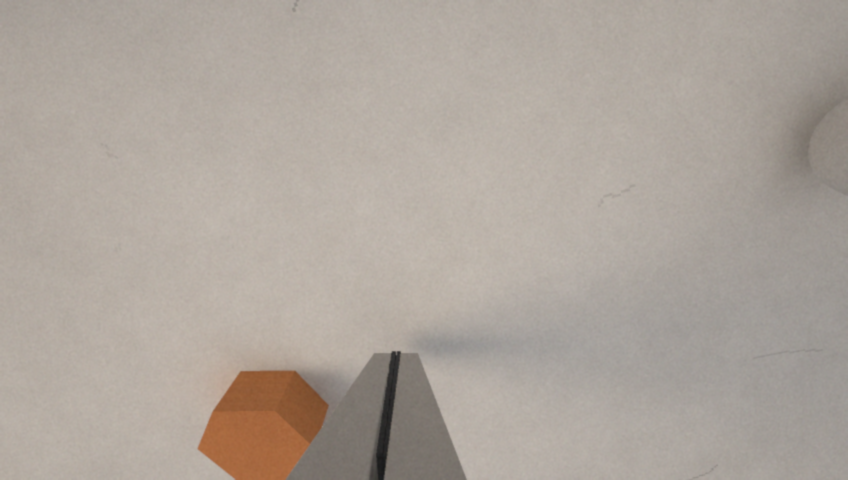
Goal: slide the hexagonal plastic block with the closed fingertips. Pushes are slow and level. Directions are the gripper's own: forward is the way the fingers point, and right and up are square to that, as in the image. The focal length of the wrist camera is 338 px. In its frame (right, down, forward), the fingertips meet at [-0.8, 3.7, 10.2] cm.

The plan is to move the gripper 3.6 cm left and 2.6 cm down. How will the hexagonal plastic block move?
It slides, and turns clockwise by about 20° (seen from above).

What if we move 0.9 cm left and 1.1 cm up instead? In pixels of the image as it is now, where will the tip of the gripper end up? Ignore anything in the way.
[364, 333]

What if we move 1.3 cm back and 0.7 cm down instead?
[393, 416]

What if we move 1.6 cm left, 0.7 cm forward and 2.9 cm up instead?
[341, 267]

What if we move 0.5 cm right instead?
[411, 362]
